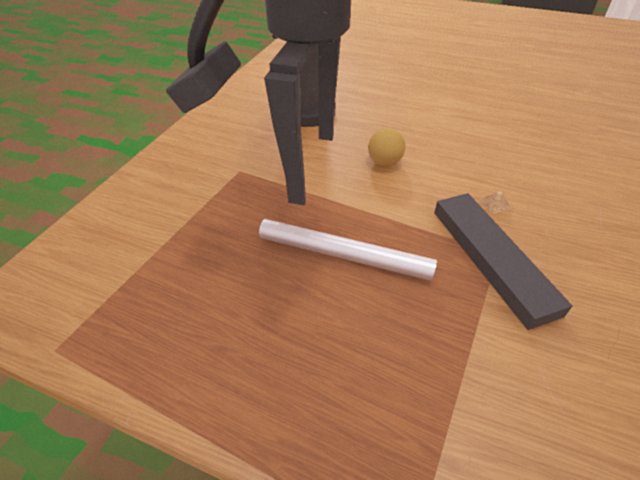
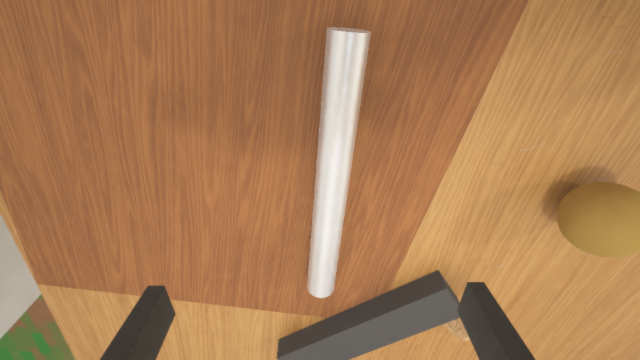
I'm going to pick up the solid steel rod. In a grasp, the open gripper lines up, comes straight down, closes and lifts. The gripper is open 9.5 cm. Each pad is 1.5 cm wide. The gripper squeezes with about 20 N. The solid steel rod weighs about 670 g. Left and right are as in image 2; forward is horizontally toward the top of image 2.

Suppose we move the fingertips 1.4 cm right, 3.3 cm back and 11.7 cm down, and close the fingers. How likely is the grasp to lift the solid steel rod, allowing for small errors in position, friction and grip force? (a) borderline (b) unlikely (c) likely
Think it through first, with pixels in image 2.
Open fingertips: [268, 189] and [402, 188]
Their height above the table: 0.9 cm
Way in: clear.
The fingers overlap it by 1.4 cm from their tips.
Width at the pads: 2.3 cm
Once gripped, the pads press on it head-on.
Weight: about 670 g
Center of mass: [331, 189], 0.1 cm horizontally from the middle of where it's gripped
The pads can hold that.
Answer: c

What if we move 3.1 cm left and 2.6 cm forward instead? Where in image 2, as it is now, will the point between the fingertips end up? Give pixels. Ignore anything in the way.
[207, 240]

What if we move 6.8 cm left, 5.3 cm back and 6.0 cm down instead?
[199, 272]

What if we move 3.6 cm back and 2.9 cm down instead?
[317, 295]
